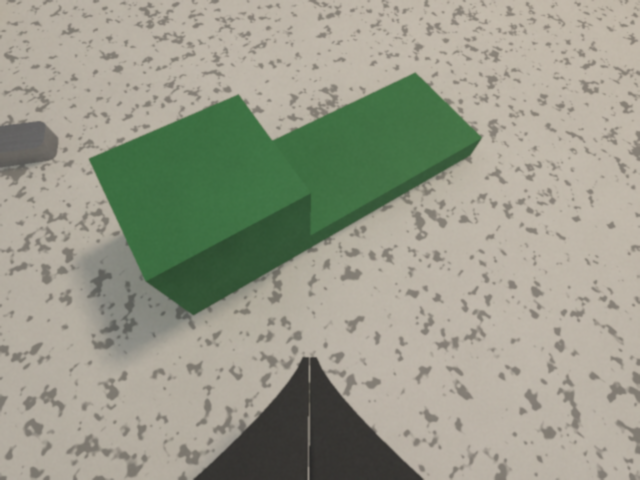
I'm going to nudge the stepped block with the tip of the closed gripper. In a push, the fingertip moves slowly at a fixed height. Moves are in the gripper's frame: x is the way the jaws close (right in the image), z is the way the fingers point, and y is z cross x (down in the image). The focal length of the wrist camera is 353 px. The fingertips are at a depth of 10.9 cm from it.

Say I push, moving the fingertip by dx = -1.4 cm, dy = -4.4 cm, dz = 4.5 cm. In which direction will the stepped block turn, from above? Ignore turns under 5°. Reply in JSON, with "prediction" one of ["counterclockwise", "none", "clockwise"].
{"prediction": "none"}
